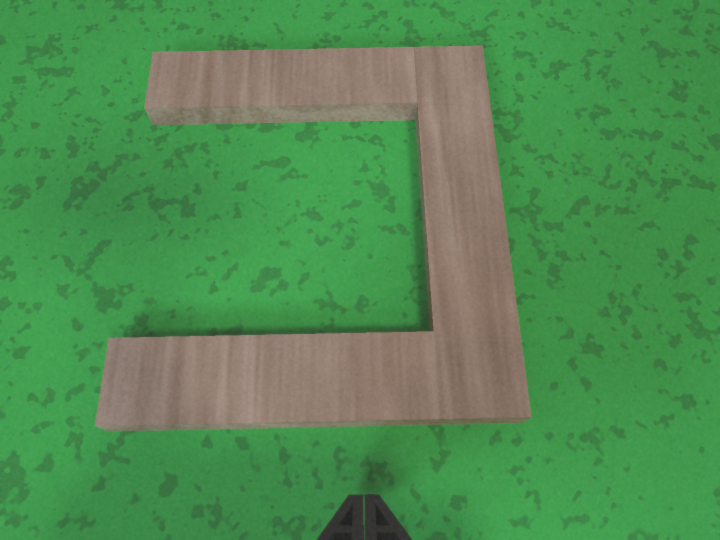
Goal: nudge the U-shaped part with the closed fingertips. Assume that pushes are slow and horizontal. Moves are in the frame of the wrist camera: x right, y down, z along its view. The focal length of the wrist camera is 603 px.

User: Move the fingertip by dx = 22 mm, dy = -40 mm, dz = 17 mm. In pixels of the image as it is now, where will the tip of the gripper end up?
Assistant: (429, 359)

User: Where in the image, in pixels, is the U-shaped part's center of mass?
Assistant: (354, 215)

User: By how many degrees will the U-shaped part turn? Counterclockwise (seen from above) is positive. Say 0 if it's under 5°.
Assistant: 7
